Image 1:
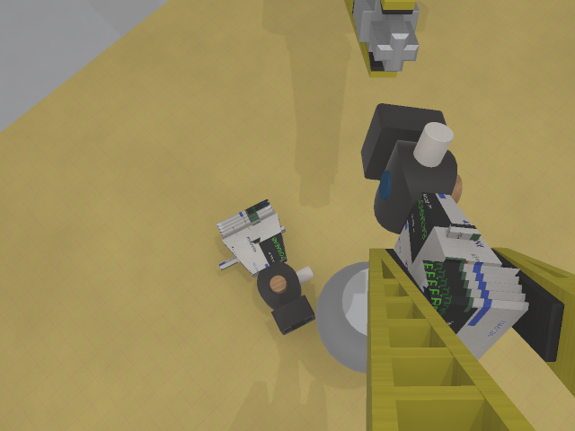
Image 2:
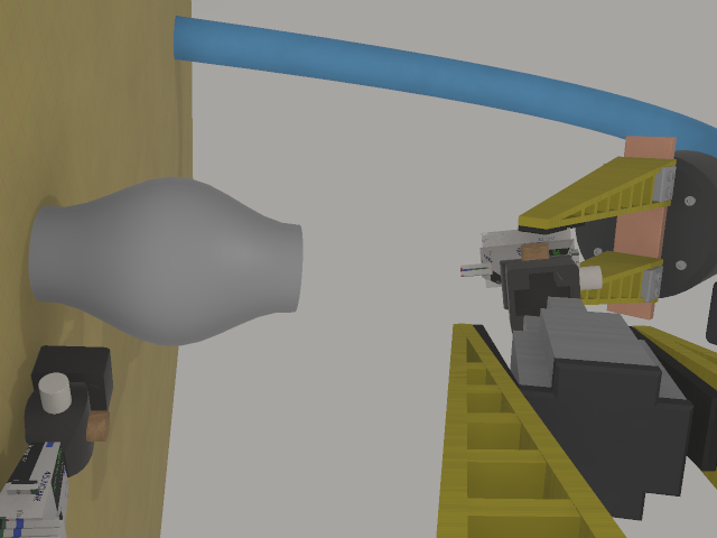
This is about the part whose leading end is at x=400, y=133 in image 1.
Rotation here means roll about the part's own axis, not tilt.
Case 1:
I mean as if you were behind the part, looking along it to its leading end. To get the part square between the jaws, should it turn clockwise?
no

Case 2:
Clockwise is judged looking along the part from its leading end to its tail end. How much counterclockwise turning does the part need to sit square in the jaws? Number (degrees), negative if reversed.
-8

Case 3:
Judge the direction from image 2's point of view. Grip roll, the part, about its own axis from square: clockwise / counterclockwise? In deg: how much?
counterclockwise, 8 deg
